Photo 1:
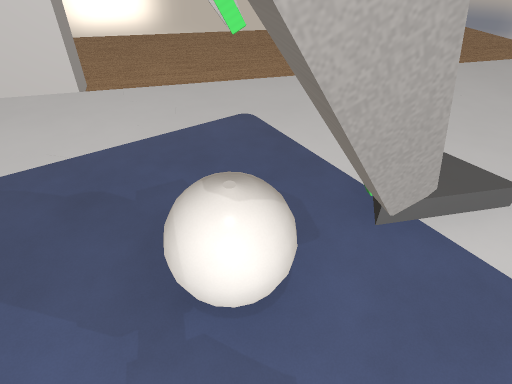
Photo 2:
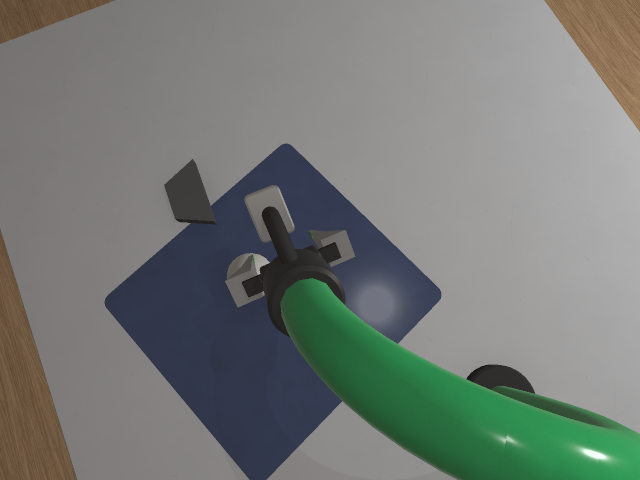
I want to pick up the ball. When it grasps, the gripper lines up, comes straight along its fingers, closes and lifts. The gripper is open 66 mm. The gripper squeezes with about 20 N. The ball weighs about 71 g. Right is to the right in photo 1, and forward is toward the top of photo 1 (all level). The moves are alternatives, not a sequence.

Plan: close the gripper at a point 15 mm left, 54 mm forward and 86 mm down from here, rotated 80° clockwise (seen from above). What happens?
It's held firmly, and lifts cleanly.

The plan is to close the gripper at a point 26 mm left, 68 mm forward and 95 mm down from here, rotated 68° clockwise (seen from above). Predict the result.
A finger catches its edge, and pushes it aside.

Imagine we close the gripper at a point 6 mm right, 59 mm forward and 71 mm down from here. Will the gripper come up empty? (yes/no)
yes
